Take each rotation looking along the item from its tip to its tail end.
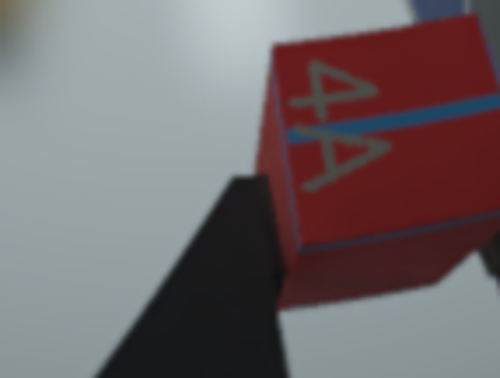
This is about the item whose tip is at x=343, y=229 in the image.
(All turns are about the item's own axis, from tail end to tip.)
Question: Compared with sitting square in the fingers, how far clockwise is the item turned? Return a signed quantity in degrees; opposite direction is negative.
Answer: 4.8
